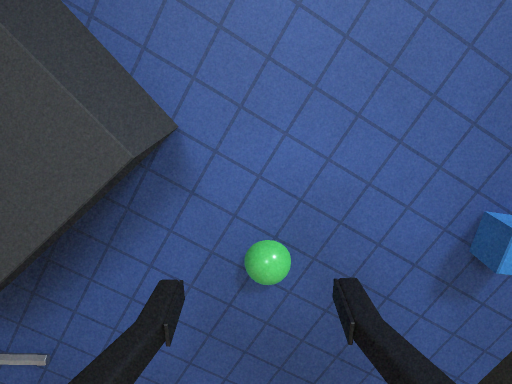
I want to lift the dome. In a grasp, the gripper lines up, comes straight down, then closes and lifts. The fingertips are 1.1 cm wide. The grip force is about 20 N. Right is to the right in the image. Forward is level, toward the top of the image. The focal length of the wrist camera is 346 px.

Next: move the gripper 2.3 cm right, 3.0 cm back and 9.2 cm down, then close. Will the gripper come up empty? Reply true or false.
true
